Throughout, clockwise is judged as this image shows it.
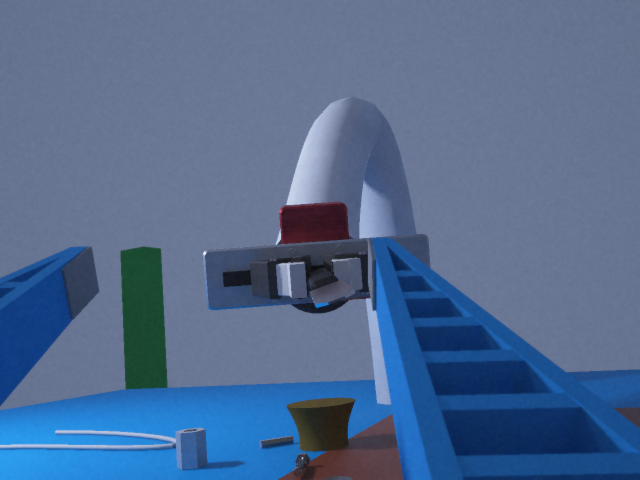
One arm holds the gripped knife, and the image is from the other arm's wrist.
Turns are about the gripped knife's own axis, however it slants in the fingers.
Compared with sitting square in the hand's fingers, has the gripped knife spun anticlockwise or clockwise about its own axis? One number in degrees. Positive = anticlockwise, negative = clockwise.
16.2
